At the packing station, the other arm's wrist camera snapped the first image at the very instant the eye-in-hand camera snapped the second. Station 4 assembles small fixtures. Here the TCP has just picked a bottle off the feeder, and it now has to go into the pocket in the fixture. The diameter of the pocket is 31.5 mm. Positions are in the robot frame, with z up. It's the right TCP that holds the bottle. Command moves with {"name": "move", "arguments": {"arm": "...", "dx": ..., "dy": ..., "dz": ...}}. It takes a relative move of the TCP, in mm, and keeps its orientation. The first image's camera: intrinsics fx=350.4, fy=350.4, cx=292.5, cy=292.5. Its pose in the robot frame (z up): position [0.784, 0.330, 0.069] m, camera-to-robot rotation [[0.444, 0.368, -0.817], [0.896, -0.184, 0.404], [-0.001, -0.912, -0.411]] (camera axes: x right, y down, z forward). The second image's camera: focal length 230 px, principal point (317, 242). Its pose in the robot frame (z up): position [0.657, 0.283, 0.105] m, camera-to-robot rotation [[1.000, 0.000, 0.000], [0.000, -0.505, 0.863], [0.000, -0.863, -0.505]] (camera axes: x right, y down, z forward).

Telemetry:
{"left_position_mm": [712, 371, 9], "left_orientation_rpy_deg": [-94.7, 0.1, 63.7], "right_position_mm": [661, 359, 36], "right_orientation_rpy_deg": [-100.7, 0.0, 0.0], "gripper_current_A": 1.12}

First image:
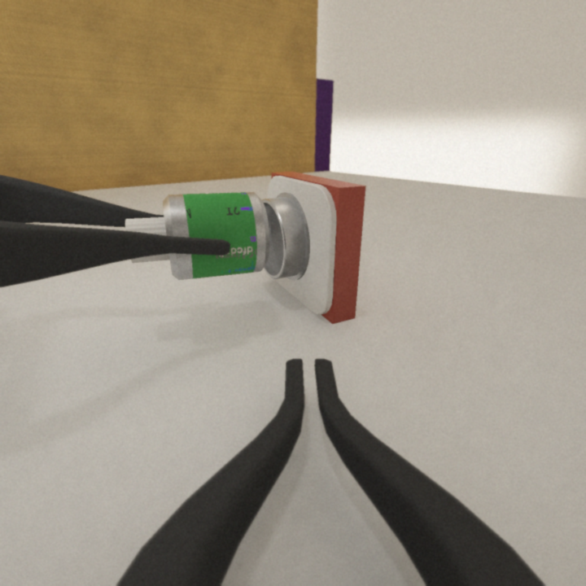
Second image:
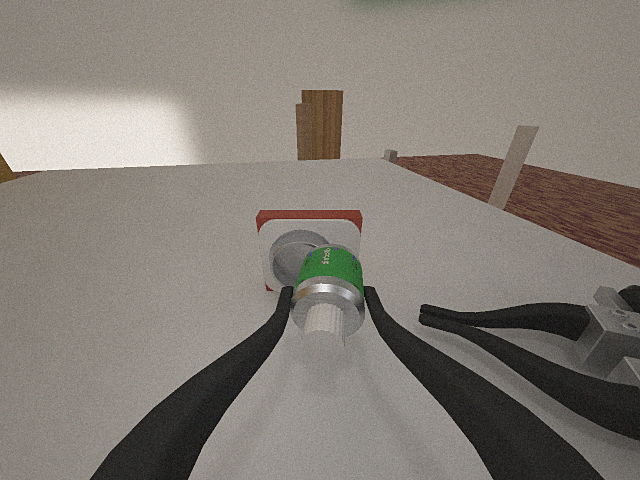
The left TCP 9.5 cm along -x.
{"name": "move", "arguments": {"arm": "left", "dx": -95, "dy": 0, "dz": 0}}

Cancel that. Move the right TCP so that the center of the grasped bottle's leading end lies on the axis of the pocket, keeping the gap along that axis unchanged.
{"name": "move", "arguments": {"arm": "right", "dx": -17, "dy": 0, "dz": -8}}

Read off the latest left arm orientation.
[-94.7, 0.1, 63.7]
